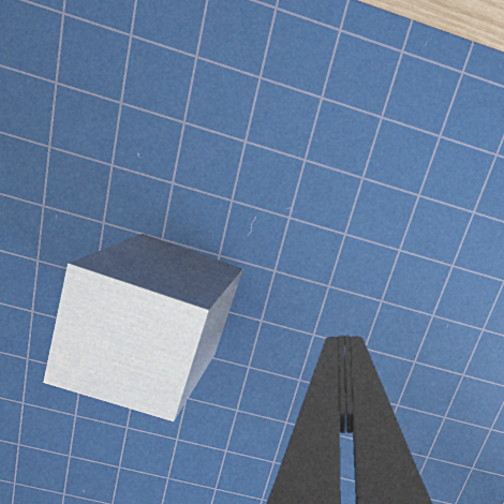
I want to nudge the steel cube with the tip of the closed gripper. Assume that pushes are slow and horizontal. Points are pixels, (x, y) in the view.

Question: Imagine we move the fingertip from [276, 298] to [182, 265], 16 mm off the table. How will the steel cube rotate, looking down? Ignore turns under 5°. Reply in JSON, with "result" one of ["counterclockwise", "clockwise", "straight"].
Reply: {"result": "counterclockwise"}
